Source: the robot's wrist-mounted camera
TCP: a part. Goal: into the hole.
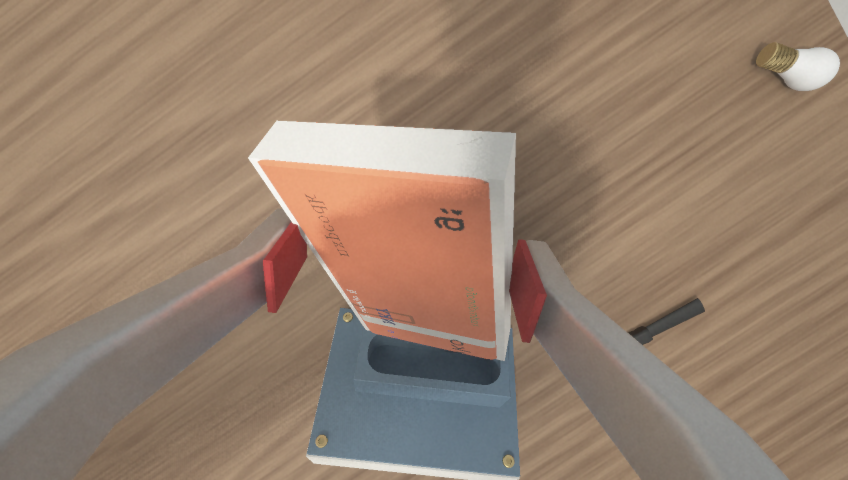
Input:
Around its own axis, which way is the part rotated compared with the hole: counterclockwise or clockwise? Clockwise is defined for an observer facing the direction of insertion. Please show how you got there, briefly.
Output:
Across its leading end, its midline runs from [370, 315] to [506, 344]
Matched to the hole, that would run from [366, 328] to [507, 329]
So it's rolled about 12° clockwise
Final answer: clockwise

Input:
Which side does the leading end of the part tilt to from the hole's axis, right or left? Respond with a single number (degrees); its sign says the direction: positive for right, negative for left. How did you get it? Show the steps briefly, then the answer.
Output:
Leading end at [434, 328]
50 mm back along its center line: [411, 261]
If it were straight, that would be at [454, 264]
The difference has a component of 41.5 px left
At about 3.26 px/mm, that's 41.5 / 3.26 = 12.7 mm
Its tail end leans asin(12.7 / 50) = 15° that way, so its leading end points right
Final answer: 15

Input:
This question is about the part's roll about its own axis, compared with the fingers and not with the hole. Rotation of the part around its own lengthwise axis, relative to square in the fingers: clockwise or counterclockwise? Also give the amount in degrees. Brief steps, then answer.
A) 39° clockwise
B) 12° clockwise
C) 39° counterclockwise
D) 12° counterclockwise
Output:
Across its leading end, its midline runs from [370, 315] to [506, 344]
Square in the fingers, that would run from [366, 328] to [507, 329]
So it's rolled about 12° clockwise
Final answer: B

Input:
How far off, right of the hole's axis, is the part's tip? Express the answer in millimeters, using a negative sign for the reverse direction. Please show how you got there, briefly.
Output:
Leading end at [434, 328], hole at [434, 357]
Gap along the axis ≈ 32.8 mm
Pushed straight in, it lands at [426, 356]
Its miss has a component of 8.5 px left
Scale that way ≈ 2.11 px/mm
Offset = 8.5 / 2.11 = 4.0 mm
Final answer: -4.0
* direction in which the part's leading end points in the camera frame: [0.16, 0.59, 0.79]
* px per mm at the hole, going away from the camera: 2.0
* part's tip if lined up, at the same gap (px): [444, 330]
